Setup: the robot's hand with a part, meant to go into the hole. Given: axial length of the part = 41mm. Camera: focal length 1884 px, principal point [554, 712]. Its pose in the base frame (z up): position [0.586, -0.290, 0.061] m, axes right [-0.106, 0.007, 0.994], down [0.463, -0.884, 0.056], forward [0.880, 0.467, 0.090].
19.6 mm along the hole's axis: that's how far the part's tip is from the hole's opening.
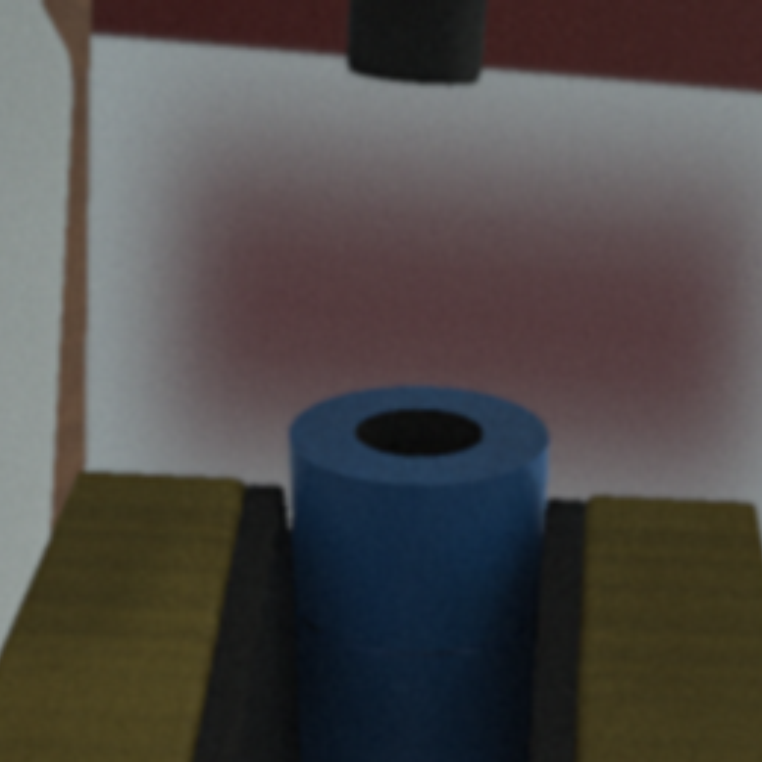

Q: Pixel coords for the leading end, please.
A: [413, 75]
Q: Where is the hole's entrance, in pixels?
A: [419, 432]
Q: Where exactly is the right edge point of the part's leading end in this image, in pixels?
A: [481, 81]
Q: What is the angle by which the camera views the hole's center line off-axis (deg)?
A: 67.9
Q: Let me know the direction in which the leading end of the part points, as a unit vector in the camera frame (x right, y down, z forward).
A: [-0.09, 0.90, 0.43]
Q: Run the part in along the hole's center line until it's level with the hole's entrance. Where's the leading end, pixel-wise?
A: [413, 423]
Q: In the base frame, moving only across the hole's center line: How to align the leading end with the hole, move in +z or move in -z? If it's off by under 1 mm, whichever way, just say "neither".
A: neither
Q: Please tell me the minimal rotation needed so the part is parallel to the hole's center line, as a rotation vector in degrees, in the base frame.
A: [-2, -3, 5]
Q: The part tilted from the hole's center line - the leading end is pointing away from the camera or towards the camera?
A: towards
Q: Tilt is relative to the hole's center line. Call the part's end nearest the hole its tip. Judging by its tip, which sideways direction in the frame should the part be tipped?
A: Right
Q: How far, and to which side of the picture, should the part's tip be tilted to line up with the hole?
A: 3.5° to the right
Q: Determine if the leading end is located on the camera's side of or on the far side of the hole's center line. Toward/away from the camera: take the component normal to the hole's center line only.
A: far side
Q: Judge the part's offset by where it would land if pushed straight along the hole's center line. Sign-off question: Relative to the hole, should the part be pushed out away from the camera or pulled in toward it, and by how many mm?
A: In toward the camera, 1.3 mm
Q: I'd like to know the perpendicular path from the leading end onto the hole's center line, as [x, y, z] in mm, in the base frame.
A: [-0.7, -1.1, 0.3]
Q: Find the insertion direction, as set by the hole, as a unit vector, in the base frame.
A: [0.85, -0.53, 0.06]
